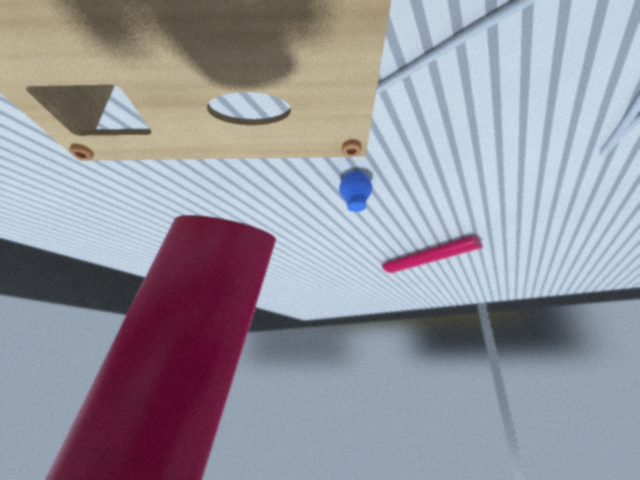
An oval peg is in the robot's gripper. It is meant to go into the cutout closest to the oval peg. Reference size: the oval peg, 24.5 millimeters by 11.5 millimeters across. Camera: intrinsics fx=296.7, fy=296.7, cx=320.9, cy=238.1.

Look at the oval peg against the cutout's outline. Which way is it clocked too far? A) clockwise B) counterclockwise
B
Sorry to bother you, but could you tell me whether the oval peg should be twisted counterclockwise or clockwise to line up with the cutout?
Clockwise
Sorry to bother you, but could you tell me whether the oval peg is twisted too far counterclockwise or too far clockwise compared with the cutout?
Counterclockwise
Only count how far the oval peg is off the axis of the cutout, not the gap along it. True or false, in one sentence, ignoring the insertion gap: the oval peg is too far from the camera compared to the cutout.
False, it is not too far from the camera.
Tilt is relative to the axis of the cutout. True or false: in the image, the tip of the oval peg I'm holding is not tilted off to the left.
True
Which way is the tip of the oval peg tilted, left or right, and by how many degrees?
Right, 12 degrees
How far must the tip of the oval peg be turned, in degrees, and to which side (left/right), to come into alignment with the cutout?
12 degrees, left
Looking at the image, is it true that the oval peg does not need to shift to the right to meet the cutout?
No
